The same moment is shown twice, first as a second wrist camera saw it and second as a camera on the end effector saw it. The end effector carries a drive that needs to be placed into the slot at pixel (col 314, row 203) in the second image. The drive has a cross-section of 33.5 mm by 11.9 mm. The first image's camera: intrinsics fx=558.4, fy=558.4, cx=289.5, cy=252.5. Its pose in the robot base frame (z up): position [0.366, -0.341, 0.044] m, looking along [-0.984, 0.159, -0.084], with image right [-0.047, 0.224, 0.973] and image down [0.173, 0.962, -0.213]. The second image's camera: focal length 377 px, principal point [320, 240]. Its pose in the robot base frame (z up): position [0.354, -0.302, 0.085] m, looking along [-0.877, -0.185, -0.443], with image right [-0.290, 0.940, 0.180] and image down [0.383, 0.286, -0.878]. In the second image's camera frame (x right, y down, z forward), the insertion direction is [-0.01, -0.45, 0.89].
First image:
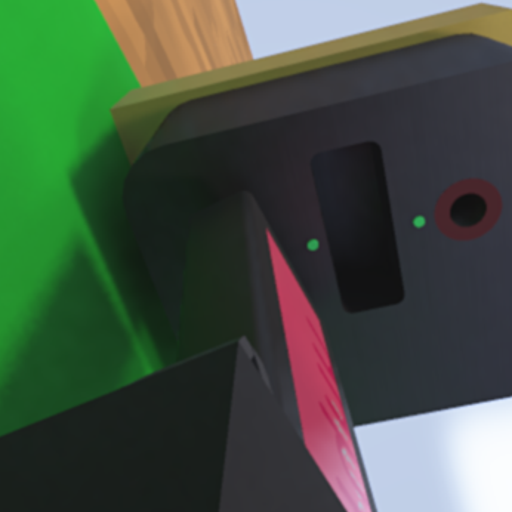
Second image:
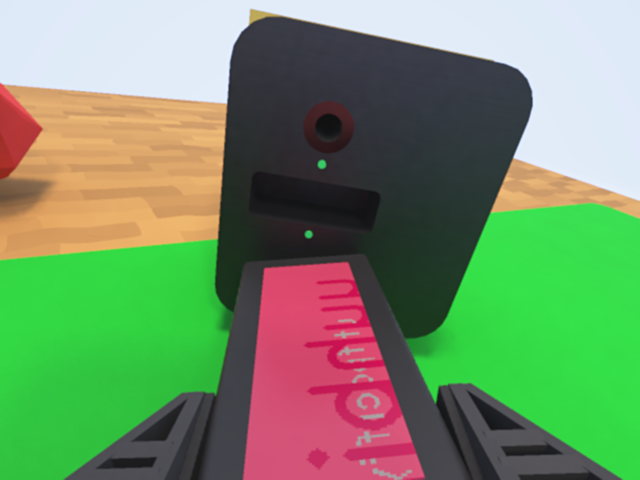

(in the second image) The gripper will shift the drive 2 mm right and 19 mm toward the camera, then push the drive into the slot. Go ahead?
Not yet. Tilt the drive's tail end 4.2° left and 4.1° away from the camera, pivoting on its leading end. Turn it 12.2° clockwise, as seen from its tail end. Then make that move, and slide it straight in.
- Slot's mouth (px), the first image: [360, 233]
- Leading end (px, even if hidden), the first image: [260, 276]
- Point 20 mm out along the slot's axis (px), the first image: [378, 289]
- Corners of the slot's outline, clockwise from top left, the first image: [307, 155], [379, 138], [406, 302], [344, 315]
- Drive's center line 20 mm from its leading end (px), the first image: [270, 346]
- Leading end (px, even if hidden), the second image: [306, 276]
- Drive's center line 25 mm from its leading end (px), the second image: [313, 331]
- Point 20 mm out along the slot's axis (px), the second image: [314, 237]
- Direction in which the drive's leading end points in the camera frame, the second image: [-0.09, -0.39, 0.92]
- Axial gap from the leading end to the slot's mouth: 6 mm
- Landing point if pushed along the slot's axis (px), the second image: [306, 266]
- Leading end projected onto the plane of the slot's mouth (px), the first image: [261, 261]
